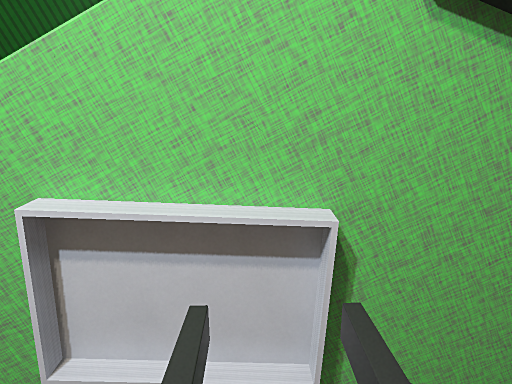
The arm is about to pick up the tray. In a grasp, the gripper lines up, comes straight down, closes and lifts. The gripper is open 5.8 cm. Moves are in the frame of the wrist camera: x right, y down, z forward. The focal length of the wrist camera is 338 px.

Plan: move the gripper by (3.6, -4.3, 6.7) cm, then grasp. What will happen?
A finger hits the tray on the way in.
